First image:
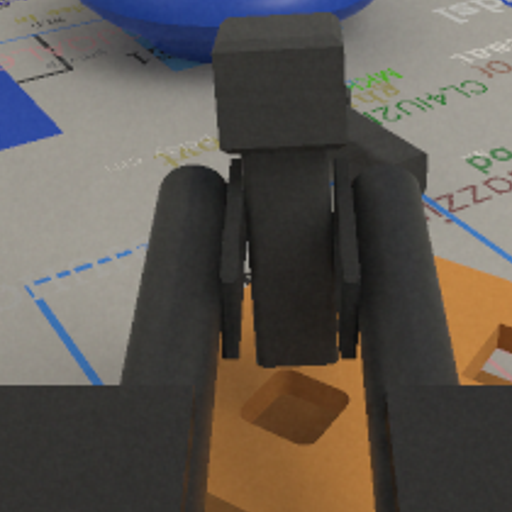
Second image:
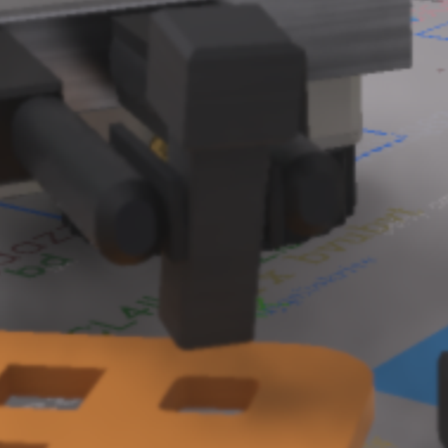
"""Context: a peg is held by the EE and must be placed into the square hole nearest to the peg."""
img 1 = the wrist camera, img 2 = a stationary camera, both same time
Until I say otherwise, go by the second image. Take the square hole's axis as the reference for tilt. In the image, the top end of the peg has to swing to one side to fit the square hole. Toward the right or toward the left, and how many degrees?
Toward the left, 5.8°
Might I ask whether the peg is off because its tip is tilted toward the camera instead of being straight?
No
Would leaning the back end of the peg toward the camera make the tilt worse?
Yes
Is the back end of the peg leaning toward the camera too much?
Yes
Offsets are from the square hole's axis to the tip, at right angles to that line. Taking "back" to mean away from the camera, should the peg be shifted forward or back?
back
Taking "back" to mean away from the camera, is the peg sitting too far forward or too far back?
too far forward
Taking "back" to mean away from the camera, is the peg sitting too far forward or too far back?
too far forward
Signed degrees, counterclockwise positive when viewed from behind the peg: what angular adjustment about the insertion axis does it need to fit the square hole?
-32.7
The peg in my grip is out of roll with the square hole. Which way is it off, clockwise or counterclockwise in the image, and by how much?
Counterclockwise, by 32.7°.
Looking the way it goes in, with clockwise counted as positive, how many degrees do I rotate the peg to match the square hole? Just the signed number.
+32.7
